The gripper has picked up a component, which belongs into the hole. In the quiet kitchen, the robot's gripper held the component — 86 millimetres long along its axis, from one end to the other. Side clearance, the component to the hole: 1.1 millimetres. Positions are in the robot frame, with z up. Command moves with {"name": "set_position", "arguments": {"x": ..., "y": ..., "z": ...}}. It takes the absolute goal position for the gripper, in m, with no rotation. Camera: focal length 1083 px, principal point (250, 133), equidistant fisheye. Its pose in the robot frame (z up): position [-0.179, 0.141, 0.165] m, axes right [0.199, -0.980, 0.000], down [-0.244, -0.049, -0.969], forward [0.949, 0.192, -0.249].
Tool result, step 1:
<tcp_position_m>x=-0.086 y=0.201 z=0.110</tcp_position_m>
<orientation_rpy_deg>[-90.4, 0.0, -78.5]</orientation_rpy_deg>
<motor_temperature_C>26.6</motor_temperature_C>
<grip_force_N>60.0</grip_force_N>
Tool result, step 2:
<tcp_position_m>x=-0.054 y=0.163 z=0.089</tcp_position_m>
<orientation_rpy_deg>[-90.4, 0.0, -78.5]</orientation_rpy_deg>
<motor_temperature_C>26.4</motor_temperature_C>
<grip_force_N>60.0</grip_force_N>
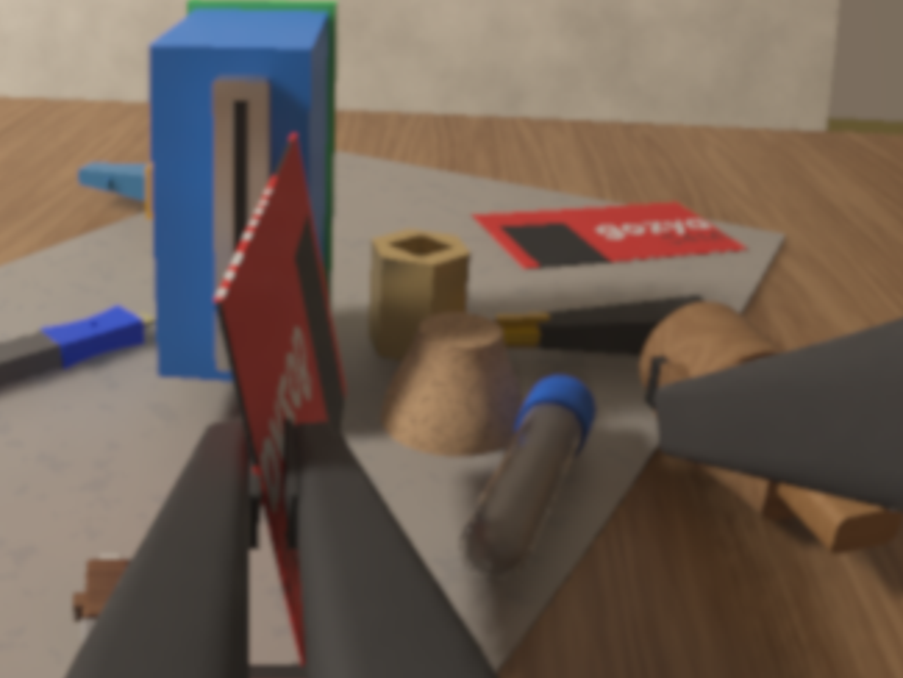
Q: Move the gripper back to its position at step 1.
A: {"name": "set_position", "arguments": {"x": -0.086, "y": 0.201, "z": 0.110}}
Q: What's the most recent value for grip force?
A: 60.0 N
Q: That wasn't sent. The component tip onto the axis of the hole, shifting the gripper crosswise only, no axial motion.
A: {"name": "set_position", "arguments": {"x": -0.055, "y": 0.180, "z": 0.091}}
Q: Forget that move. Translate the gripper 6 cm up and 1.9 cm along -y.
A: {"name": "set_position", "arguments": {"x": -0.054, "y": 0.144, "z": 0.149}}
